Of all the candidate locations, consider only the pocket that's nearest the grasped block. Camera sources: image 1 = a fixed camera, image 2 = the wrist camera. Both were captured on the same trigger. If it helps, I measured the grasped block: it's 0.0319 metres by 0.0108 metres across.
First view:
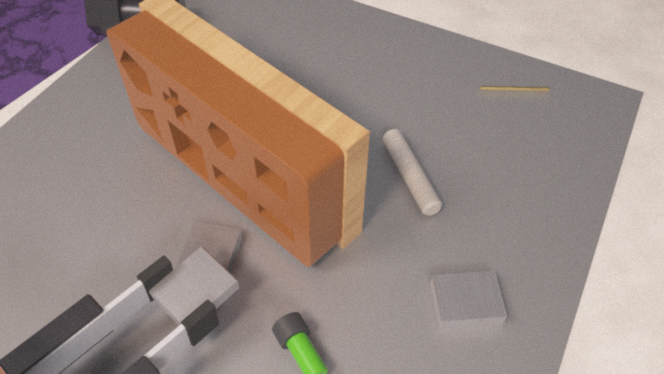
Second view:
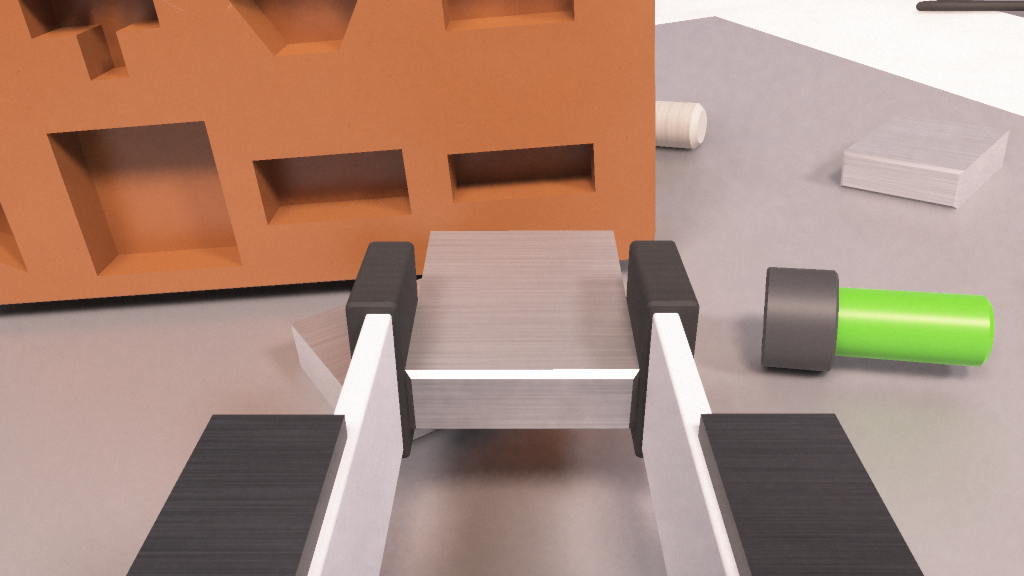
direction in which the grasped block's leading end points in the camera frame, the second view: [0.01, -0.55, 0.84]
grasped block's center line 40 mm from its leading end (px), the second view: (522, 402)
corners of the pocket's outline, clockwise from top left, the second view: (447, 154), (593, 143), (595, 192), (453, 203)
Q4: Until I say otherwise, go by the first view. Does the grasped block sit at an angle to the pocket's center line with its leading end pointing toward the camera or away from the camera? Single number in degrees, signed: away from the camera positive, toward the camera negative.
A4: -5
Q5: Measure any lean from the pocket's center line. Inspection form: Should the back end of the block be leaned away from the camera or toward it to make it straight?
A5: The back end should be leaned 5° toward the camera.
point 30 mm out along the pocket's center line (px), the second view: (522, 227)
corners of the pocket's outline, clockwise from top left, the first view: (257, 202), (293, 232), (294, 242), (259, 213)
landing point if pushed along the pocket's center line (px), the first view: (275, 221)
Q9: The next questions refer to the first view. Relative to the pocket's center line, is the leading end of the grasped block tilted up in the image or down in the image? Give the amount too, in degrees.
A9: up, 2°
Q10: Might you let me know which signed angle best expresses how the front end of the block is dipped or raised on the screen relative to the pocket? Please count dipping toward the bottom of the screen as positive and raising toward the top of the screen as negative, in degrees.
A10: -2°
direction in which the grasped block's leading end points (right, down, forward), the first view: [0.69, -0.62, 0.37]
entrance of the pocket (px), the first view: (275, 222)
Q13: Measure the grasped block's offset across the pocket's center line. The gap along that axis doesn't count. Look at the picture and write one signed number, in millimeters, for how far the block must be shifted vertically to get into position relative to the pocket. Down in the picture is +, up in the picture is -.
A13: +1 mm
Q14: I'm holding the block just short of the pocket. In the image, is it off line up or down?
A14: up
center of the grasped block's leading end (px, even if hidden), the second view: (522, 254)
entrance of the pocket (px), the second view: (522, 173)
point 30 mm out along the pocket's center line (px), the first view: (240, 251)
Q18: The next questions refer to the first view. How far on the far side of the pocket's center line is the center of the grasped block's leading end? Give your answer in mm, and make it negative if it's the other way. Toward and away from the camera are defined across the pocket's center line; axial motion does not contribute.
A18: -1
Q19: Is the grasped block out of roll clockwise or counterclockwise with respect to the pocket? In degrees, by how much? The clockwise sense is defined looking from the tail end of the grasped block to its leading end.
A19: clockwise, 4°
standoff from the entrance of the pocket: 45 mm
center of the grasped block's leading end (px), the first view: (221, 266)
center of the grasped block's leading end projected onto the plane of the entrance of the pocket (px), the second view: (521, 168)
